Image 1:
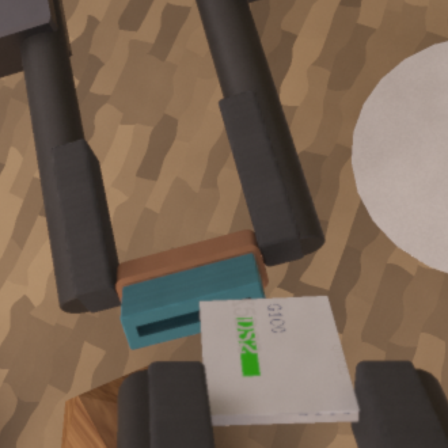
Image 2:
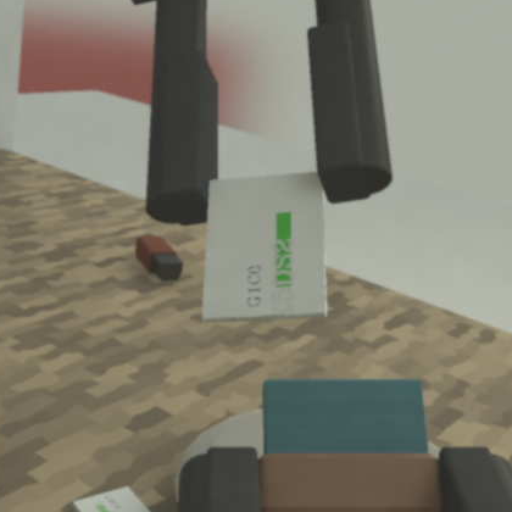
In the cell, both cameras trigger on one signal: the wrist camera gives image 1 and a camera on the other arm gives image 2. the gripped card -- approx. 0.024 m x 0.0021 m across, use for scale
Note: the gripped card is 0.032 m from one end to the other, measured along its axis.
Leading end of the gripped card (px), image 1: [263, 302]
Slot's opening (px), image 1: [194, 317]
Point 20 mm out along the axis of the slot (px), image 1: [198, 371]
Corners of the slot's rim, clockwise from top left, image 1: [135, 326], [250, 297], [253, 308], [139, 337]
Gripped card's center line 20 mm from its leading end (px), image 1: [274, 370]
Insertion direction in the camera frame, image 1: [0.06, -0.26, 0.96]
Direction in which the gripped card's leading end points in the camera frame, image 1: [0.07, -0.36, 0.93]
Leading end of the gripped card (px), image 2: [263, 318]
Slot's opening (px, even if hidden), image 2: [340, 383]
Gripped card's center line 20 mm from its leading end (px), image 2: [265, 227]
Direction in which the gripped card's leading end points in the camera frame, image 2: [-0.04, 0.86, -0.50]
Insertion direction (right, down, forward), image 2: [0.00, 0.91, -0.42]
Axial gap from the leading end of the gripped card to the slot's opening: 11.4 mm
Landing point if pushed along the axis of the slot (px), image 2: [265, 376]
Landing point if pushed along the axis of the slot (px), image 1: [257, 275]
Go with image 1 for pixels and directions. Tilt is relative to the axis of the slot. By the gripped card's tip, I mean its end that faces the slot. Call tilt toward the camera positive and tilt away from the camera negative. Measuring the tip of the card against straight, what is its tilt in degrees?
+5.8°
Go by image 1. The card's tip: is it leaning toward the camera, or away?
toward
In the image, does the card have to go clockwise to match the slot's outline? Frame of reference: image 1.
No.
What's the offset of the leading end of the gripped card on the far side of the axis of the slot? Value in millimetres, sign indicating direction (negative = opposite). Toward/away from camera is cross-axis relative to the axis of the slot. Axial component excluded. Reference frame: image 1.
-7.7
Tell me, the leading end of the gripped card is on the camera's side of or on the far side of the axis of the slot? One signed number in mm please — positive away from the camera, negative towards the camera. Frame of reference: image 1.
-7.7
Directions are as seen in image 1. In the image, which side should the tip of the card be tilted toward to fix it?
Left
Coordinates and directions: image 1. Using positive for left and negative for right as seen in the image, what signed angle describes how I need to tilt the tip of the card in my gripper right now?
1.5°
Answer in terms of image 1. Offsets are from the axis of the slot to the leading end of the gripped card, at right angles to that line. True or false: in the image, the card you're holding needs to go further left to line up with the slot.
True
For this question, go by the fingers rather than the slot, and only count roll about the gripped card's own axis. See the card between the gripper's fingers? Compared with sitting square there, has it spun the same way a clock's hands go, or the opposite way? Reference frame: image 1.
It has spun the opposite way to a clock's hands, by 4.3°.
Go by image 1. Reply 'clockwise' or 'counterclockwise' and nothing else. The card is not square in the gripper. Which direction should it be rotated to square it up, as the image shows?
clockwise
